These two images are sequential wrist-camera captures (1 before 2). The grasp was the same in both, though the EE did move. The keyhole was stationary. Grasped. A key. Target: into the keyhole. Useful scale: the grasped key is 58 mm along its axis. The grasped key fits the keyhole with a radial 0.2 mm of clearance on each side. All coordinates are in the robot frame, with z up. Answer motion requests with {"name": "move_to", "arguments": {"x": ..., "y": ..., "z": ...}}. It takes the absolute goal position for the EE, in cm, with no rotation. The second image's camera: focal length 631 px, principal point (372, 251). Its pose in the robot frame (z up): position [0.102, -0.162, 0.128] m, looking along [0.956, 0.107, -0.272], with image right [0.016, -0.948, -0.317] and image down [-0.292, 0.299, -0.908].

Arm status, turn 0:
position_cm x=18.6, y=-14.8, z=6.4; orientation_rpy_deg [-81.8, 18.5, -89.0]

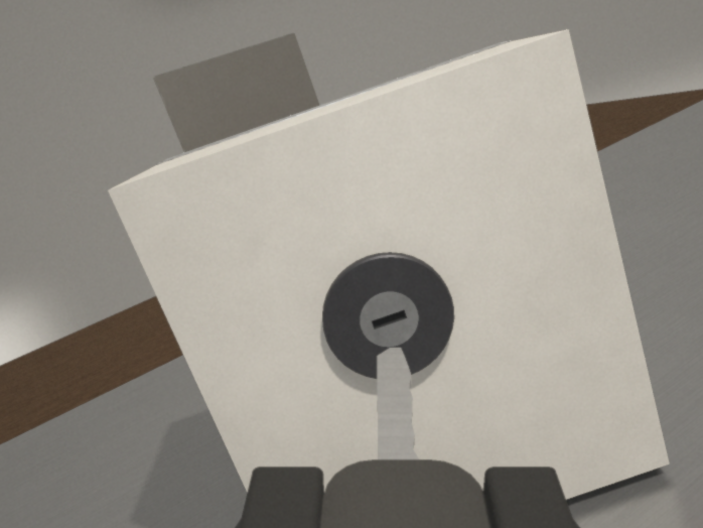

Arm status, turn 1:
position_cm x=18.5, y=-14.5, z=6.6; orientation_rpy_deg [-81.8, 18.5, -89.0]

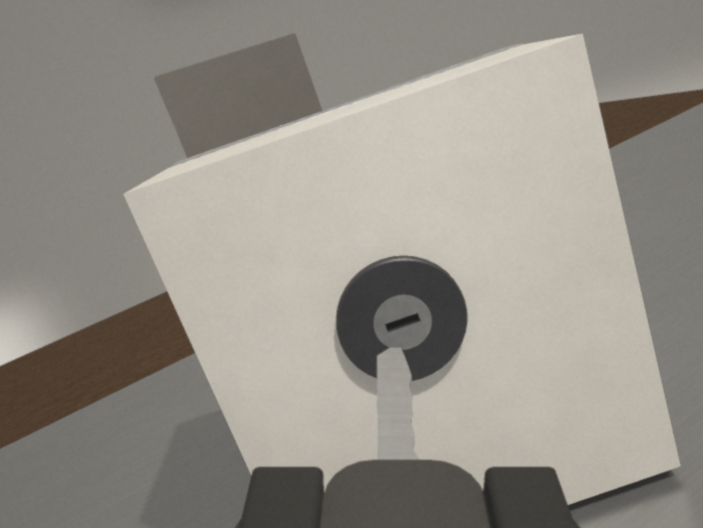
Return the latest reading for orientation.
[-81.8, 18.5, -89.0]
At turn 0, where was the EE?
x=18.6, y=-14.8, z=6.4
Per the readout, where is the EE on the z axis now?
6.6 cm
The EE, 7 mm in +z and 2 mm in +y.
{"name": "move_to", "arguments": {"x": 18.5, "y": -14.3, "z": 7.3}}
